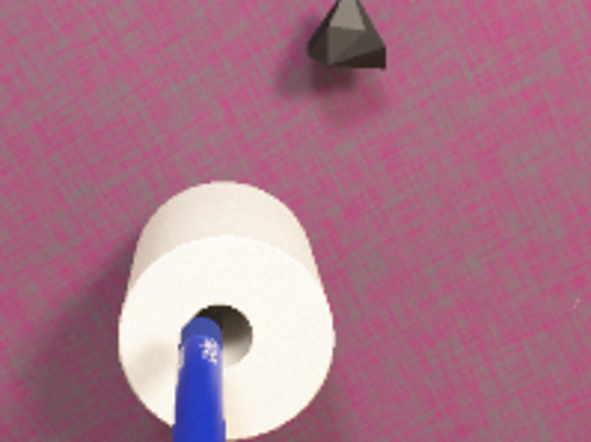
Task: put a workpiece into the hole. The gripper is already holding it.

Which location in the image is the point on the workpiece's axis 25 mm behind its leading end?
(200, 378)
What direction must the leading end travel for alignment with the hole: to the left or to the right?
right
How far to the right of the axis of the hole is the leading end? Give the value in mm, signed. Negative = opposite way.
-4.1
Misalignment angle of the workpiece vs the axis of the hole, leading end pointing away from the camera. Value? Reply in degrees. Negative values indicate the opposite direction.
0
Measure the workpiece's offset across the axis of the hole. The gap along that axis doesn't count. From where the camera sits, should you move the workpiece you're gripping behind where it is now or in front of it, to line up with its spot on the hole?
Behind
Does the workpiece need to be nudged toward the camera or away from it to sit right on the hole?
Away from it
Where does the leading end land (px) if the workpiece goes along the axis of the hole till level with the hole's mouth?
(201, 312)
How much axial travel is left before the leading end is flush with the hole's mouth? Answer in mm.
17.0 mm
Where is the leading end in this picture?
(200, 336)
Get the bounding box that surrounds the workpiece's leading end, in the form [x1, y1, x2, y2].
[184, 320, 217, 352]
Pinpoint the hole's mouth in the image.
(219, 336)
